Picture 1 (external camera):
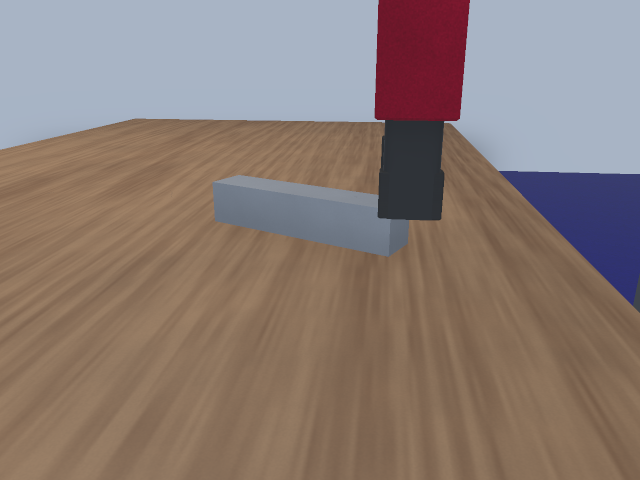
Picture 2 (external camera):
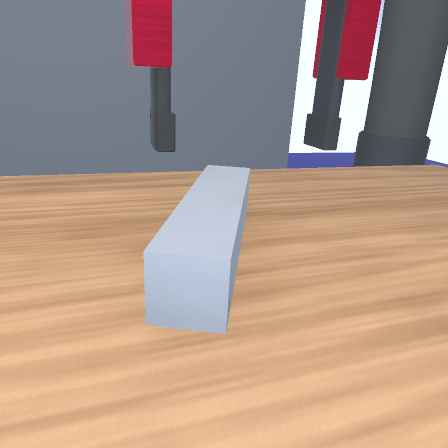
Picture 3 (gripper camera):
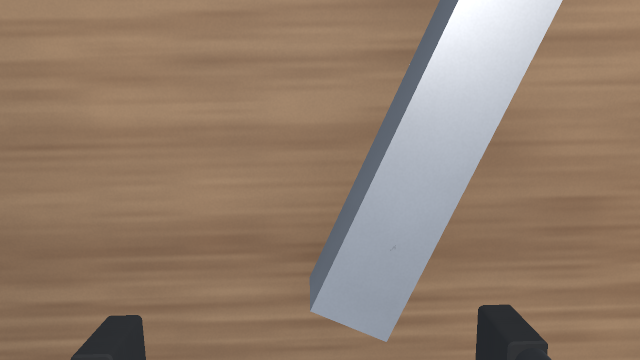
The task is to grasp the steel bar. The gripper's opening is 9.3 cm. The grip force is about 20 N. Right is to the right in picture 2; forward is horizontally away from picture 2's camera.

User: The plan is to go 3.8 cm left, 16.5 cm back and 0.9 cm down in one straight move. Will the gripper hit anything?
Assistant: No.
